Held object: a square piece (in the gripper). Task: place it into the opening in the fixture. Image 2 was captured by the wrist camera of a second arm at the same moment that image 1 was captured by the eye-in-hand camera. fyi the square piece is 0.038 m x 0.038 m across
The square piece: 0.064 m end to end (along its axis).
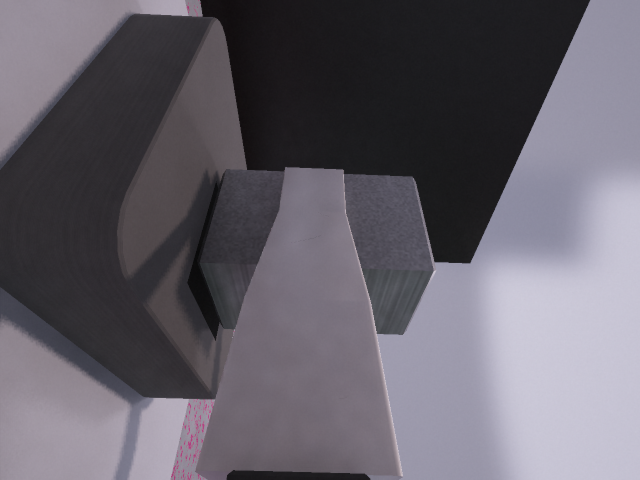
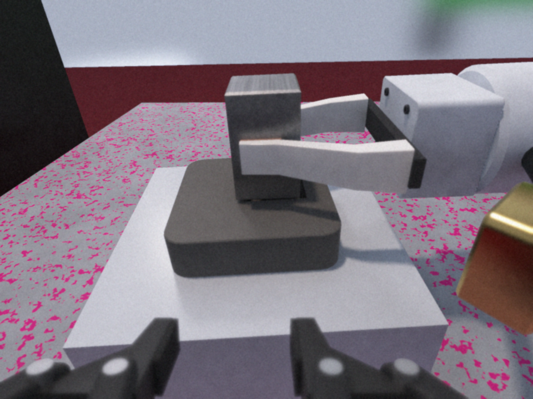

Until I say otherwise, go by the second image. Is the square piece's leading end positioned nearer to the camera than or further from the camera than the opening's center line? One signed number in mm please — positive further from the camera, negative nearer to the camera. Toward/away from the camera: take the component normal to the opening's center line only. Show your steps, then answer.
The second image: leading end at [267, 184], opening at [273, 184]
The first image: leading end at [221, 250], opening at [215, 263]
Let g be the gap along the axis, d the offset away from the second image's camera, and s the offset to the right in the second image
s ≈ -3.6 mm
In the second image it looks 0.2 mm out along the axis: 0.87 g + 0.5 d = 0.2
In the first image it looks -4.3 mm across the axis (down is positive): 0.58 d + 0.82 s = -4.3
Solving: g = 1.6 mm, d = -2.3 mm
Final answer: -2.3

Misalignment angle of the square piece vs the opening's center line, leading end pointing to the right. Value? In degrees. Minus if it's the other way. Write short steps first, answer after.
Leading end at [267, 184]
50 mm back along its center line: [264, 106]
If it were straight, that would be at [264, 106]
The difference has a component of 0.0 px to the right
At about 1.78 px/mm, that's 0.0 / 1.78 = 0.0 mm
Its back end leans asin(0.0 / 50) = 0° that way
Final answer: 0
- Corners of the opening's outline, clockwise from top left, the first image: [216, 181], [234, 250], [215, 341], [187, 282]
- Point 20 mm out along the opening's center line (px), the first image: [276, 265]
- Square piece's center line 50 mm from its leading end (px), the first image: [371, 255]
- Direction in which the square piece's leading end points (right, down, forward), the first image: [-1.00, -0.04, -0.02]
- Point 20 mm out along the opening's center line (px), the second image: [272, 156]
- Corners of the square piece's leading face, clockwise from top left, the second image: [241, 172], [293, 170], [297, 197], [238, 200]
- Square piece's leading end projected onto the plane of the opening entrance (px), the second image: [268, 186]
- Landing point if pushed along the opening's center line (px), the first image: [216, 250]

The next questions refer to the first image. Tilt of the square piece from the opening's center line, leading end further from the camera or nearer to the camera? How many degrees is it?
0°
